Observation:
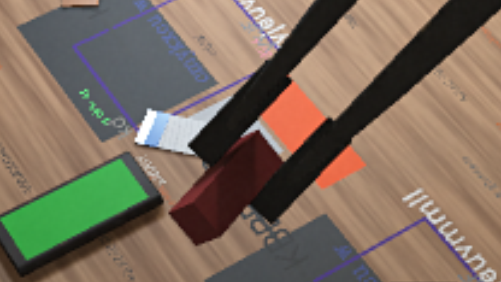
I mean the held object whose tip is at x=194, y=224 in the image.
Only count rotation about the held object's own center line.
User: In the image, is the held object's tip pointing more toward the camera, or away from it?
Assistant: toward

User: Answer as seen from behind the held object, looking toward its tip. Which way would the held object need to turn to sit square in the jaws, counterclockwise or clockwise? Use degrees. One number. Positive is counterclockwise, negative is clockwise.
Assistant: -13
